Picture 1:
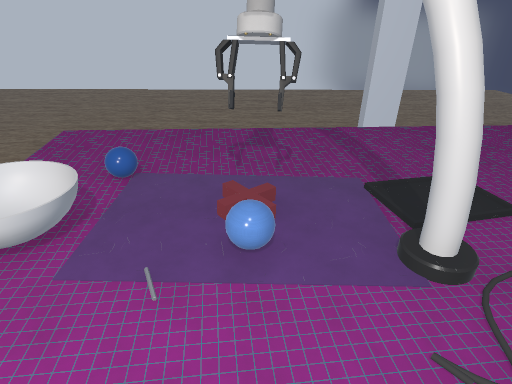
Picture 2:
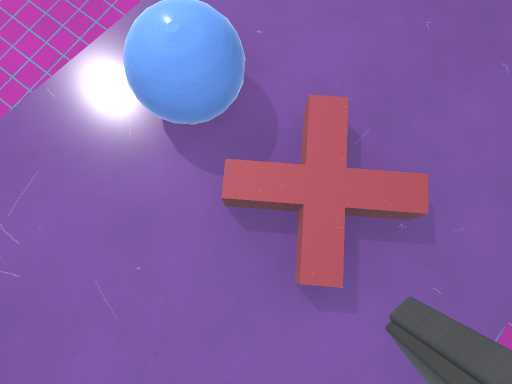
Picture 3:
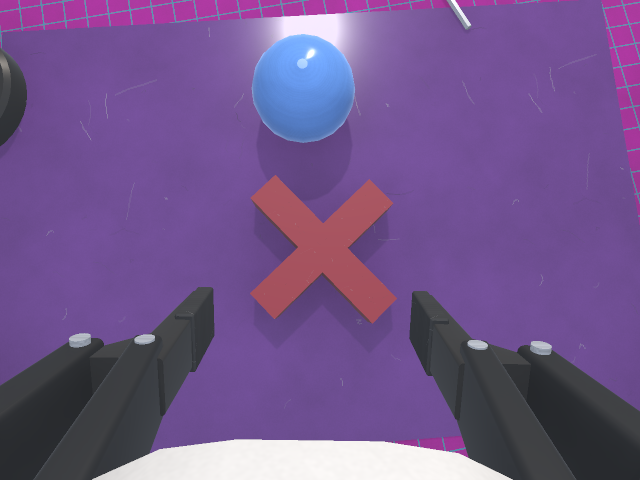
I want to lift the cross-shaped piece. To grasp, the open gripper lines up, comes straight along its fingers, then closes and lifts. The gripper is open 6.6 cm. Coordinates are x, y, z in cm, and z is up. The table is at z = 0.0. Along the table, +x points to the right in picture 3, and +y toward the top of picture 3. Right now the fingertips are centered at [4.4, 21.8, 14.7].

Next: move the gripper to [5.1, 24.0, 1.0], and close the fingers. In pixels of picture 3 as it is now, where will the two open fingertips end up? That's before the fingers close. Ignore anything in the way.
[271, 274] and [374, 276]

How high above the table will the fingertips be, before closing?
1.0 cm

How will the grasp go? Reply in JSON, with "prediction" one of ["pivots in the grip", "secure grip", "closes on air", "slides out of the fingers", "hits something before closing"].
{"prediction": "hits something before closing"}

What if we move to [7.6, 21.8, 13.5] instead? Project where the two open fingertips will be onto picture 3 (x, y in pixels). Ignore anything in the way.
[308, 311] and [489, 314]

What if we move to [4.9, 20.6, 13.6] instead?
[234, 346] and [418, 349]
